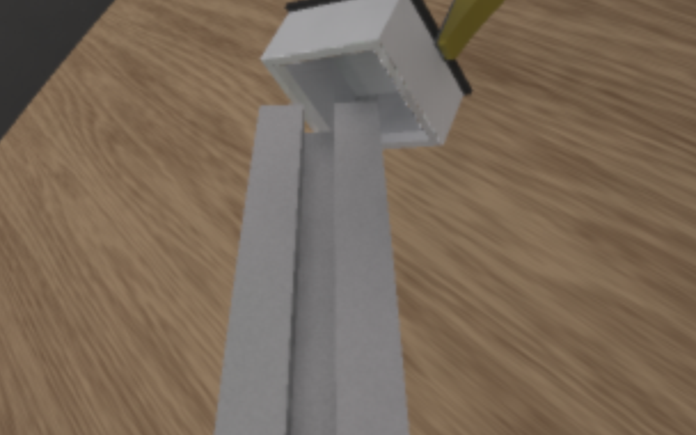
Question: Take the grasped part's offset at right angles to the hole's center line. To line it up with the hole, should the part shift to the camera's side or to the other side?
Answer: the other side
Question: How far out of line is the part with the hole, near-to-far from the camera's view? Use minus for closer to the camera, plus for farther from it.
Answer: -3 mm
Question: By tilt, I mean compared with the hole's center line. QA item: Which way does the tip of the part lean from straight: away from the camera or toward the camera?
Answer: The tip leans 28.0° away from the camera.
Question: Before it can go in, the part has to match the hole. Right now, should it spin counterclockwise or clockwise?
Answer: counterclockwise
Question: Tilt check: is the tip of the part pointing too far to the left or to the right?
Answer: left
